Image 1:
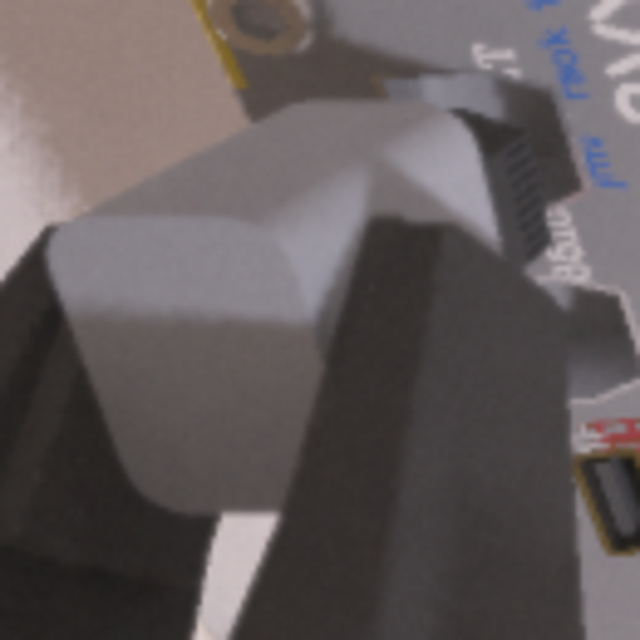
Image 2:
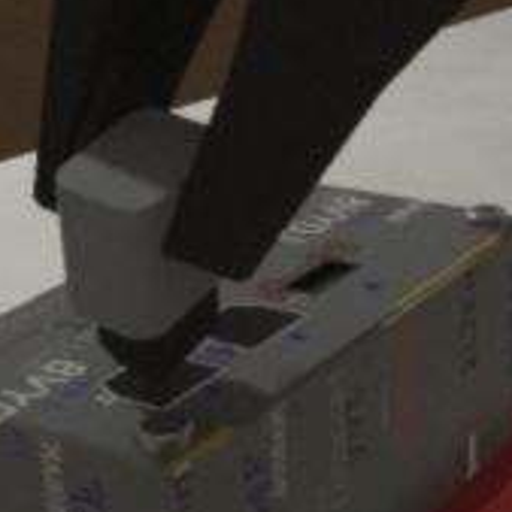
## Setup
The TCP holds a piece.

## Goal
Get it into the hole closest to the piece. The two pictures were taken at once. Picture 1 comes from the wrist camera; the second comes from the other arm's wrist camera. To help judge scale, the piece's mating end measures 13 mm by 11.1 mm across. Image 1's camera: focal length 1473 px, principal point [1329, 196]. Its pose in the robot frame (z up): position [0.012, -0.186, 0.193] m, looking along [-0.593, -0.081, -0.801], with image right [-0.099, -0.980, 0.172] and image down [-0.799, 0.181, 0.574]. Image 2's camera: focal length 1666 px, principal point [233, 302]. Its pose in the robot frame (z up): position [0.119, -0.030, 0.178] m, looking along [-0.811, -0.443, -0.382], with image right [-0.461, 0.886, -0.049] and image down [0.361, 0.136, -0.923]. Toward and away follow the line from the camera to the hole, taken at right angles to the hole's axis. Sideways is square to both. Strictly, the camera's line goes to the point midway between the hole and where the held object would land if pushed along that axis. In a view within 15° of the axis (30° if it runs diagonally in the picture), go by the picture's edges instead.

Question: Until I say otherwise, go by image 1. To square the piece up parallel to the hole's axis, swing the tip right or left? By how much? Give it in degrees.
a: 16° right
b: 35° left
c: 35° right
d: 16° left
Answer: d
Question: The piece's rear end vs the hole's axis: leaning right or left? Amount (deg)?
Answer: 16° left
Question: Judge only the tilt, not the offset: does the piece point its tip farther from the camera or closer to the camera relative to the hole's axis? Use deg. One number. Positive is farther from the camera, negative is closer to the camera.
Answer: 4
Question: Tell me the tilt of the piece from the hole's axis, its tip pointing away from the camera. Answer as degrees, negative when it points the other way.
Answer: 4
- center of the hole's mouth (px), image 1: [490, 147]
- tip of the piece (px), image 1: [468, 187]
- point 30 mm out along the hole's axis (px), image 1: [352, 412]
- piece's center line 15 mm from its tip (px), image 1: [345, 275]
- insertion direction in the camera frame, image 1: [-0.17, -0.57, 0.80]
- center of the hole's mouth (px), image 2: [158, 379]
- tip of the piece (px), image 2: [155, 339]
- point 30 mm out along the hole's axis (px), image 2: [141, 156]
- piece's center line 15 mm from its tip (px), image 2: [148, 245]
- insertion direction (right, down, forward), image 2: [0.05, 0.92, 0.38]
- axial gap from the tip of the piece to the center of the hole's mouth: 5.6 mm
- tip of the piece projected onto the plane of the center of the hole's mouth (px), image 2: [158, 379]
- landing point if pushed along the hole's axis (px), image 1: [490, 146]
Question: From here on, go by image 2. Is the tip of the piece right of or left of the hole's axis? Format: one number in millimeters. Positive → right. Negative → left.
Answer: 0.0
